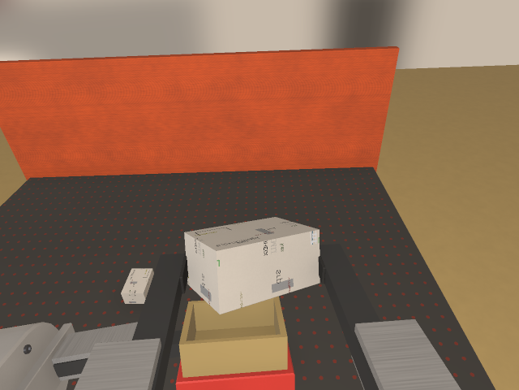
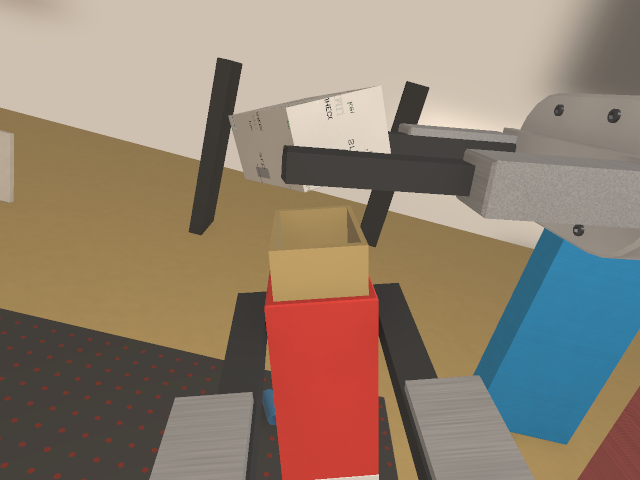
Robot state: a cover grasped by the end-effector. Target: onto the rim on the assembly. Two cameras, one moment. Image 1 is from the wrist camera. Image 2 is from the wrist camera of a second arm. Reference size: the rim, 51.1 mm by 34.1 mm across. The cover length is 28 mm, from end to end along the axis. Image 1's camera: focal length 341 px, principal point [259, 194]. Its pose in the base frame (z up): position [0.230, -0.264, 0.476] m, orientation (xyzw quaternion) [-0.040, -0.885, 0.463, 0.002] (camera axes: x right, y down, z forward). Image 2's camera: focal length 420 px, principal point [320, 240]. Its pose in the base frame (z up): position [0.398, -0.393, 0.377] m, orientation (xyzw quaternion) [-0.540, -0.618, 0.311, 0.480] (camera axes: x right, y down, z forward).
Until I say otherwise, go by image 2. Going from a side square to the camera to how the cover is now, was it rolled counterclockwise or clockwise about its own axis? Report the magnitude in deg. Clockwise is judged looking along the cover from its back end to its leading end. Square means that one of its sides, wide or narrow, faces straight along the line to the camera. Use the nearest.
counterclockwise, 28 deg
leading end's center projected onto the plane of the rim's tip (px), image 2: [314, 216]
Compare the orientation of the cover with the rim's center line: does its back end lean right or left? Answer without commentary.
left
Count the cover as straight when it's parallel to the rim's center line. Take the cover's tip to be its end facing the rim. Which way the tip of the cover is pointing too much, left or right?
It points too much to the right.
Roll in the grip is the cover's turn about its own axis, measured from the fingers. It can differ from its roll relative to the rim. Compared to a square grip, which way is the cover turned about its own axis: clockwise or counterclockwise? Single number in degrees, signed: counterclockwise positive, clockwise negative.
+28
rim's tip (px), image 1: [233, 317]
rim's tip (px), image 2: [315, 224]
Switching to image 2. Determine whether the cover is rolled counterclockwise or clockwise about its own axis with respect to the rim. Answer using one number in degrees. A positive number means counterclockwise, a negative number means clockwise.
+28
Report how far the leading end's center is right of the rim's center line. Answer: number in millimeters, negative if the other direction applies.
-0.1
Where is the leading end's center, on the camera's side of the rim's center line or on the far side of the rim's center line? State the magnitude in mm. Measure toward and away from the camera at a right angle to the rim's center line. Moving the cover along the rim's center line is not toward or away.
far side, 10.7 mm
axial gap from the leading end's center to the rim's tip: 19.1 mm
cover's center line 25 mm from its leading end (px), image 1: [251, 235]
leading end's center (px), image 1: [253, 284]
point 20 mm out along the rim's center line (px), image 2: [312, 174]
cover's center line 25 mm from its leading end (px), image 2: [299, 108]
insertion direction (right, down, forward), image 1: [0.03, 0.95, 0.30]
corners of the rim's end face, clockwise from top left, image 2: [275, 209], [350, 205], [368, 245], [268, 251]
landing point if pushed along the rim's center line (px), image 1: [254, 316]
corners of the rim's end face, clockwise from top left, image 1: [188, 301], [278, 295], [287, 336], [178, 344]
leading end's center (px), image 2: [312, 171]
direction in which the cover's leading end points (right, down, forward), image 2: [0.20, 0.92, 0.34]
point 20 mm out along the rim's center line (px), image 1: [231, 283]
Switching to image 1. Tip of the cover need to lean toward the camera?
No
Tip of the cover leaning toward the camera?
Yes
